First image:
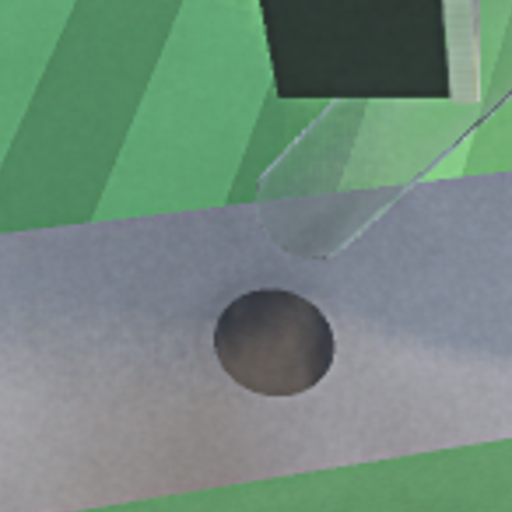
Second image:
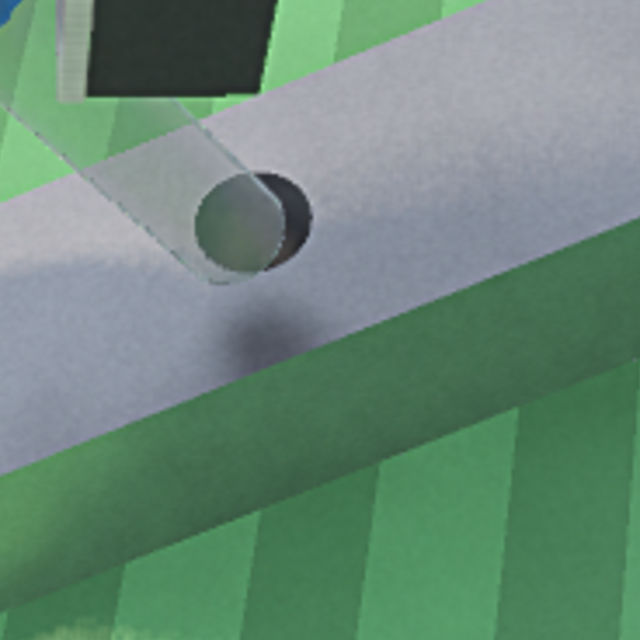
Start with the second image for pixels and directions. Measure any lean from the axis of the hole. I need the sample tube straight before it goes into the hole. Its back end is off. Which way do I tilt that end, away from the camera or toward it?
Toward the camera.
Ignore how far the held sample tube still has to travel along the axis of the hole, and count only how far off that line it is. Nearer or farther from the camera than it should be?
nearer
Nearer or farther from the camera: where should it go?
farther
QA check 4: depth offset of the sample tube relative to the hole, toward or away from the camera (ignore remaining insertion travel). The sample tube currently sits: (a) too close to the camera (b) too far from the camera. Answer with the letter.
a
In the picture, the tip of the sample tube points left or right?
right
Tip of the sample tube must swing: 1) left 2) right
1
